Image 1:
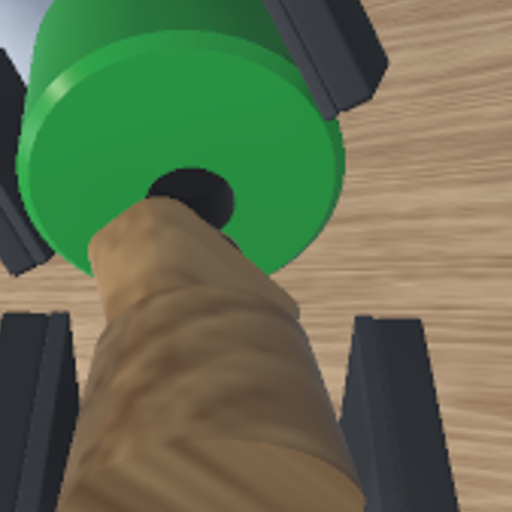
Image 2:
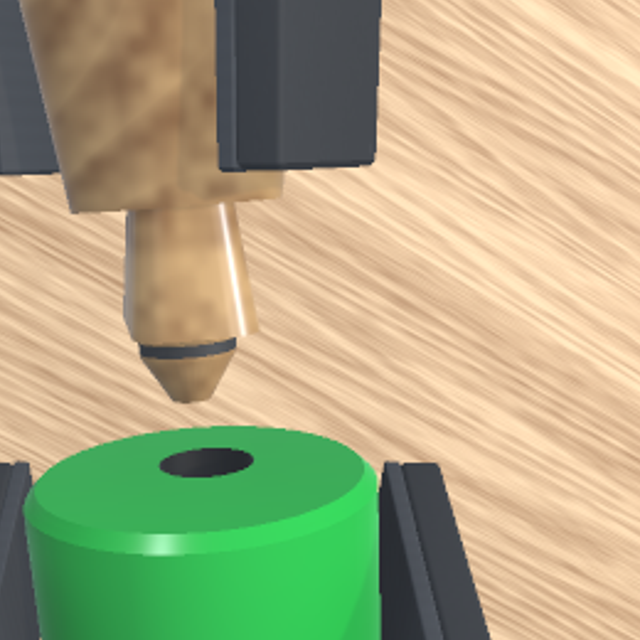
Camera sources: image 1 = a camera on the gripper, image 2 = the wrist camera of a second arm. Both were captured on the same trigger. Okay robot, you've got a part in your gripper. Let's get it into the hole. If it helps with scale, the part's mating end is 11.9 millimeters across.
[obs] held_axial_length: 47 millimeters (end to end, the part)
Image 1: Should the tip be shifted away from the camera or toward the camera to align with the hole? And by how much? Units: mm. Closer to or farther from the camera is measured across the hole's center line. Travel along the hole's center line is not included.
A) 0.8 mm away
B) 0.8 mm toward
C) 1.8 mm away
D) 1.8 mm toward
C
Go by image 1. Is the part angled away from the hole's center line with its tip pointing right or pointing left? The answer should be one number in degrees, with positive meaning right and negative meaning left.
0
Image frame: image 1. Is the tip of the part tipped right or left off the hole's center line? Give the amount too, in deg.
0°
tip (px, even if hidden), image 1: (194, 235)
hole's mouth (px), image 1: (190, 204)
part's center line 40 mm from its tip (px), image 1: (209, 483)
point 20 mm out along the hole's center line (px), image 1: (195, 303)
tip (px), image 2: (191, 398)
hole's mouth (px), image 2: (206, 462)
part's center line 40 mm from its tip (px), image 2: (164, 51)
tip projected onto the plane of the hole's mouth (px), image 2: (196, 465)
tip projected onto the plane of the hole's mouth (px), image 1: (192, 193)
